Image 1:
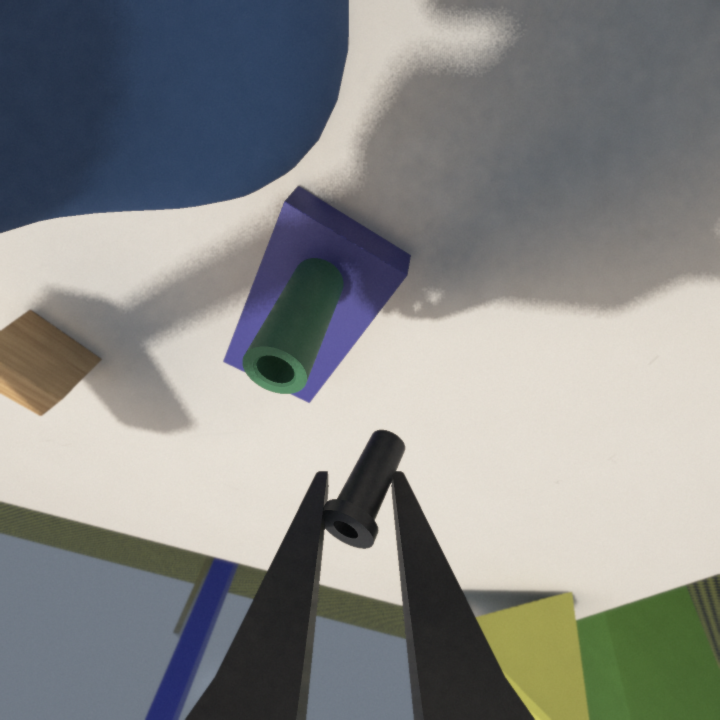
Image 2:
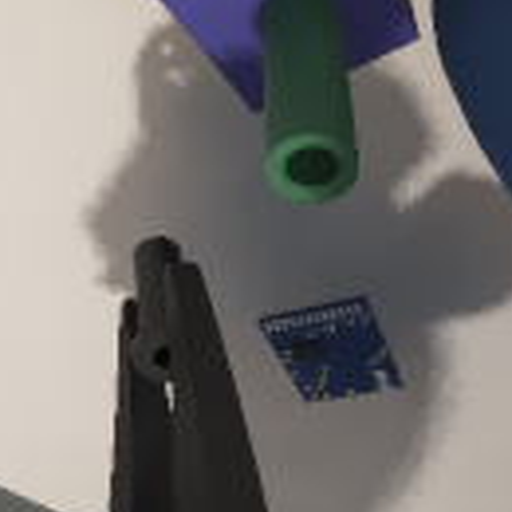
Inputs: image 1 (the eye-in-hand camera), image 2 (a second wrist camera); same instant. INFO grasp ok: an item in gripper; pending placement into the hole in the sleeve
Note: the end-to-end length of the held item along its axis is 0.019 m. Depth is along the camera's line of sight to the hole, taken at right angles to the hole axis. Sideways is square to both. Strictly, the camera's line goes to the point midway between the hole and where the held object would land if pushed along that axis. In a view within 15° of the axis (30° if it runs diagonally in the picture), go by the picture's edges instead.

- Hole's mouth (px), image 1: [274, 371]
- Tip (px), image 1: [388, 443]
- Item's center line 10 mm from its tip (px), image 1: [367, 484]
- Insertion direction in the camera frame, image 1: [0.18, -0.68, 0.71]
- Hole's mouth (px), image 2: [312, 170]
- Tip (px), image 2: [156, 256]
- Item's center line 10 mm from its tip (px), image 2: [163, 306]
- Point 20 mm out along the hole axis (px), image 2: [314, 297]
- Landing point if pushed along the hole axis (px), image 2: [159, 233]
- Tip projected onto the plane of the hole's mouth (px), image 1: [390, 425]
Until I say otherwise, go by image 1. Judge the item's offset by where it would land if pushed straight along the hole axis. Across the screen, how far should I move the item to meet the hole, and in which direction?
24.7 mm to the left
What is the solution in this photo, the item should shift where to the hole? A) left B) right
A
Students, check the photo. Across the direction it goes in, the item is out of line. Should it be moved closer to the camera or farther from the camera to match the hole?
Closer
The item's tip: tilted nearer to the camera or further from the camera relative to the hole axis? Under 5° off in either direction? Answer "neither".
neither
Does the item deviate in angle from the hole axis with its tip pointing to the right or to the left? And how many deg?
Right, 15°
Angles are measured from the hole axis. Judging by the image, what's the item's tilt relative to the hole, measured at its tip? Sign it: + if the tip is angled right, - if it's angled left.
15°
